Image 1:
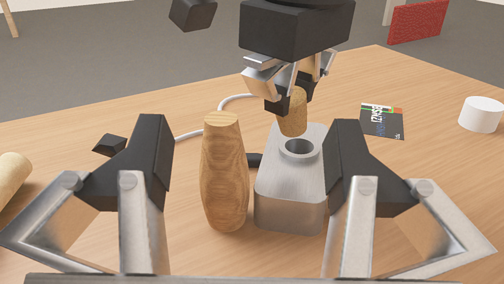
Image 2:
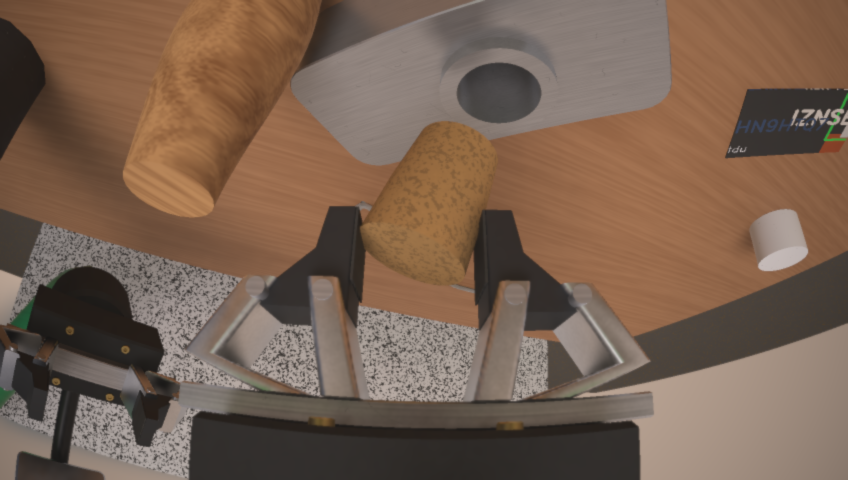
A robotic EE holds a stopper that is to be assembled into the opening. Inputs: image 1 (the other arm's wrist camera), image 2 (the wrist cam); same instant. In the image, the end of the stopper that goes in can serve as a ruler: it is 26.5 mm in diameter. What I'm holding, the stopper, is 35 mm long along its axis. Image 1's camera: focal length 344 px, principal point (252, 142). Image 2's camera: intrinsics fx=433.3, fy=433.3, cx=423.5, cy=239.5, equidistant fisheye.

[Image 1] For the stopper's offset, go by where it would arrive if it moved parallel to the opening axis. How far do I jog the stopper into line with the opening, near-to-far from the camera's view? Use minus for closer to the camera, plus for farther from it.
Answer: +11 mm

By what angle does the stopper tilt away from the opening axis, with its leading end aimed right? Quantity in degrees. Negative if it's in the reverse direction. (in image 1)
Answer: 9

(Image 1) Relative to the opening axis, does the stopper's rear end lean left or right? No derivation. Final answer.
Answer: left

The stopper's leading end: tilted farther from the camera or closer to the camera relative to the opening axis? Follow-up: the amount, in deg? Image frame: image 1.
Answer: farther, 15°
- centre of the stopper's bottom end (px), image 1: (293, 127)
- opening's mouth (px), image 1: (299, 146)
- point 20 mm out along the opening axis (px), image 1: (301, 127)
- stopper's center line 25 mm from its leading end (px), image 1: (290, 106)
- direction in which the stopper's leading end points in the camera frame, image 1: [0.19, 0.68, 0.71]
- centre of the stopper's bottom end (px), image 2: (457, 151)
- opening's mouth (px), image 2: (499, 94)
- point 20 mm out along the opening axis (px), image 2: (501, 142)
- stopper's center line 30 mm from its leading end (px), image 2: (417, 239)
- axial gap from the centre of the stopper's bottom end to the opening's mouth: 25 mm
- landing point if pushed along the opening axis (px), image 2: (460, 90)
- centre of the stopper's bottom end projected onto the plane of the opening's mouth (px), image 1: (291, 151)

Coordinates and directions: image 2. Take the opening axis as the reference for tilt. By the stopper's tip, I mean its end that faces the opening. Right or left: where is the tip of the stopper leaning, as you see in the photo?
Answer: right

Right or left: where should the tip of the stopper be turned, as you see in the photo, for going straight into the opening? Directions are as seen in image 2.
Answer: left

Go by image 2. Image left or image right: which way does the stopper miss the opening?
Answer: Image left

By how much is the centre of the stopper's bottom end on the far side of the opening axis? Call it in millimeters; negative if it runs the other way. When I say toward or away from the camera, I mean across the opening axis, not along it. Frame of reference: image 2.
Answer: -2

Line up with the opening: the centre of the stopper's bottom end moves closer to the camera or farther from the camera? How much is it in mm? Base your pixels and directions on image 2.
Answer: farther, 2 mm
